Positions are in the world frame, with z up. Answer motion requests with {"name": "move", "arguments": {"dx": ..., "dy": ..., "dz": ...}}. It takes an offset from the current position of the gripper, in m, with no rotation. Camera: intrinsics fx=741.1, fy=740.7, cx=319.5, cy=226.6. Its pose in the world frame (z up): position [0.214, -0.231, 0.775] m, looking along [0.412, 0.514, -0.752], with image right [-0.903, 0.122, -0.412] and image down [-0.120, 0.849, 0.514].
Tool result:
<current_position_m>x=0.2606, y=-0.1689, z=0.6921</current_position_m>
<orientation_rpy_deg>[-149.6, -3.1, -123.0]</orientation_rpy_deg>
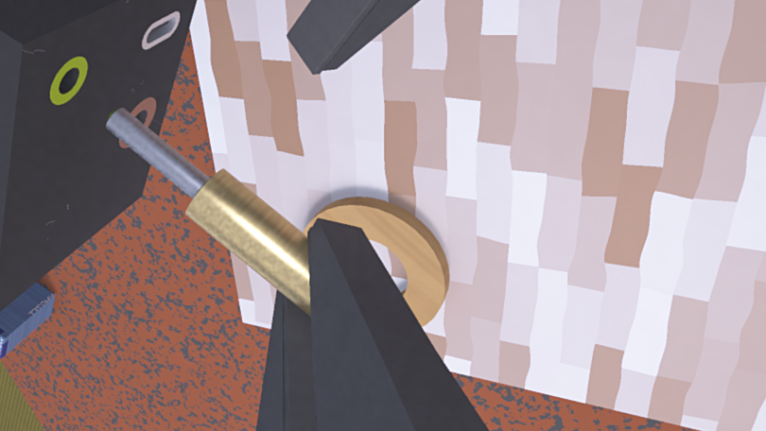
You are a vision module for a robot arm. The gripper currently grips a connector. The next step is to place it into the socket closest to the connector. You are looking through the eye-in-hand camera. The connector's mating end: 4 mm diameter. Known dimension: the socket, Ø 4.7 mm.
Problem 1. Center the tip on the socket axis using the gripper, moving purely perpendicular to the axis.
{"name": "move", "arguments": {"dx": 0.0000, "dy": 0.0000, "dz": -0.0014}}
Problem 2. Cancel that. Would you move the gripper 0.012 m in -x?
{"name": "move", "arguments": {"dx": -0.0120, "dy": 0.0000, "dz": 0.0000}}
